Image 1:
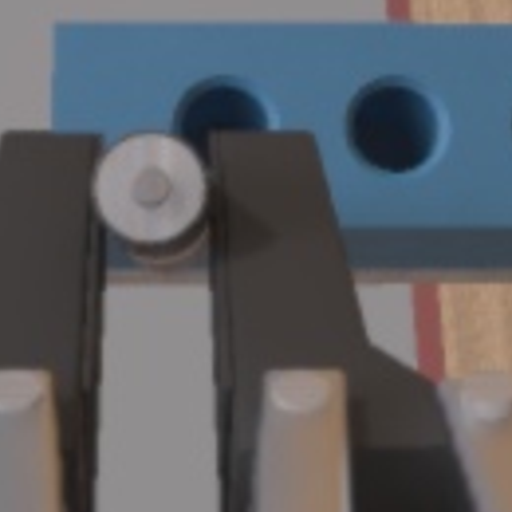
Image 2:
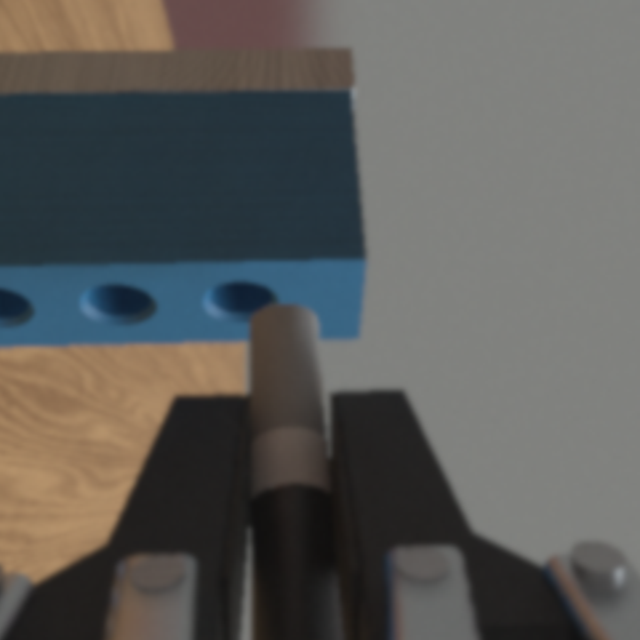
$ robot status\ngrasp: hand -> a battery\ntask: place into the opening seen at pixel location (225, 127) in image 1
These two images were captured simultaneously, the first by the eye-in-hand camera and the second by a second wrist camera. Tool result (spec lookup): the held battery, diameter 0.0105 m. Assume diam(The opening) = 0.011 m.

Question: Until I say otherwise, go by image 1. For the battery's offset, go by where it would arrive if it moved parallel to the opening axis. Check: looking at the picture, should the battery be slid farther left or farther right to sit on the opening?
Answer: Farther right

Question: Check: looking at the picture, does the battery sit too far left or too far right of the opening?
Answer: Too far left

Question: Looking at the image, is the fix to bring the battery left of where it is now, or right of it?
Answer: The fix is to bring it right.

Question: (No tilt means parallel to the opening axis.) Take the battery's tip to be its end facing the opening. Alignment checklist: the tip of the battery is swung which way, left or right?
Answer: right

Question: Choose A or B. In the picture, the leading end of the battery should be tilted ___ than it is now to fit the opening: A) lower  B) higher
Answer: A

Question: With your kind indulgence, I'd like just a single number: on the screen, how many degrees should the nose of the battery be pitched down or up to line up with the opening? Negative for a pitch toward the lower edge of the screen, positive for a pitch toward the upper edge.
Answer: -5°

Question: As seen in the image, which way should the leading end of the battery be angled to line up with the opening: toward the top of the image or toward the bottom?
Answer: bottom

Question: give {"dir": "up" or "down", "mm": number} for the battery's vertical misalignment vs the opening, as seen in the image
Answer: {"dir": "down", "mm": 14}

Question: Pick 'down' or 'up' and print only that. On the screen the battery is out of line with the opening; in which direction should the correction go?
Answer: up

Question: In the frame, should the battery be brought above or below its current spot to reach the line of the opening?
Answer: Above
